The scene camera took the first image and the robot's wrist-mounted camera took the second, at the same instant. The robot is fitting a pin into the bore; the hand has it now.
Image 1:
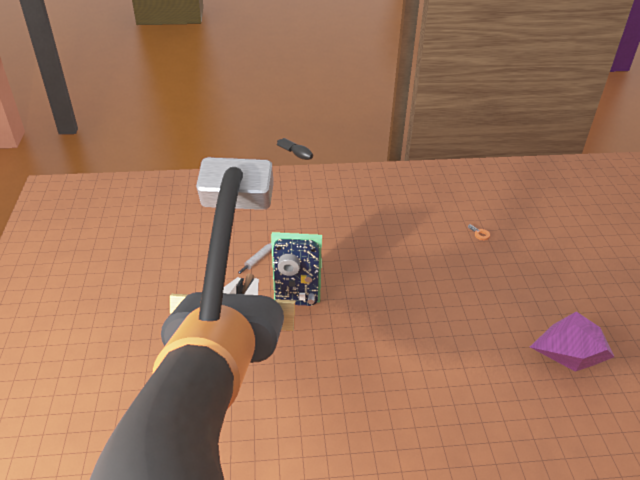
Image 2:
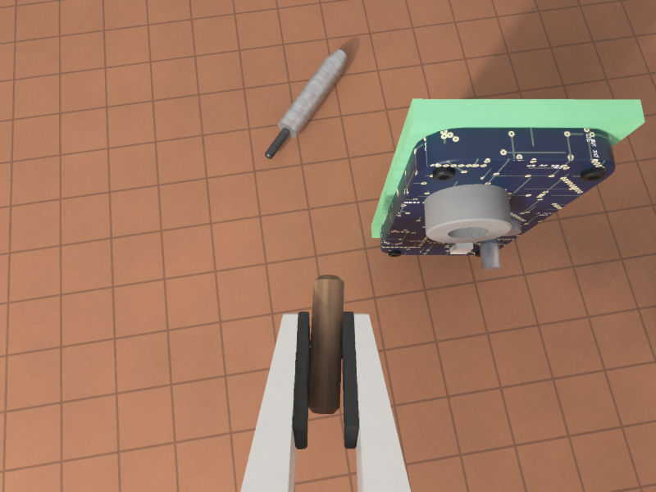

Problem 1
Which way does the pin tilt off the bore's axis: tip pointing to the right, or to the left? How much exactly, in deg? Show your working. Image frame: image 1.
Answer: Tip at [250, 275]
20 mm back along its center line: [246, 290]
If it were straight, that would be at [247, 290]
The difference has a component of 1.0 px to the left
At about 1.12 px/mm, that's 1.0 / 1.12 = 0.9 mm
Its back end leans asin(0.9 / 20) = 3° that way, so its tip points to the right
Answer: Right, 3°

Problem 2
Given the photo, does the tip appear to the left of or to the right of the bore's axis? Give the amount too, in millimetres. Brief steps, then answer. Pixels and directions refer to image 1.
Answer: Tip at [250, 275], bore at [288, 268]
Gap along the axis ≈ 10.6 mm
Pushed straight in, it lands at [252, 267]
Its miss has a component of 35.7 px to the left
Scale that way ≈ 1.07 px/mm
Offset = 35.7 / 1.07 = 33.4 mm
Answer: Left, 33.4 mm

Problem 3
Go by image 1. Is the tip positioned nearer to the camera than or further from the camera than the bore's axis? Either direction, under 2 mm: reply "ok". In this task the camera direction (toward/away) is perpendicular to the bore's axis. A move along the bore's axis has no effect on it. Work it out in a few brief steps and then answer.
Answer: Image 1: tip at [250, 275], bore at [288, 268]
Image 2: tip at [329, 276], bore at [467, 232]
Let g be the gap along the axis, d the offset away from image 1's camera, and s the offset to the right in image 1
s ≈ -33.2 mm
In image 1 it looks 11.7 mm out along the axis: 0.69 g + 0.72 d + 0.03 s = 11.7
In image 2 it looks 7.8 mm out along the axis: 0.96 g + 0.24 d + 0.13 s = 7.8
Solving: g = 10.8 mm, d = 7.3 mm
Answer: Further

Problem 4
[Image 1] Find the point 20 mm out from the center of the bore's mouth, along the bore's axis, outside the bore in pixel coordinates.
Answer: [286, 283]

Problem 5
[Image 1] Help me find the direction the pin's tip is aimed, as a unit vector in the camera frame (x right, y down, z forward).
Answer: [0.11, -0.65, 0.76]

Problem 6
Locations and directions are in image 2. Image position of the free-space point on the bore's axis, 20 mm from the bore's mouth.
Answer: [474, 314]

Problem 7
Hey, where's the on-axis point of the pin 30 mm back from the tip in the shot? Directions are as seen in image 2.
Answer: [323, 407]

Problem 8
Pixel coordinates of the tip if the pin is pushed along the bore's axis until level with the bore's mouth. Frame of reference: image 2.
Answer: [329, 234]
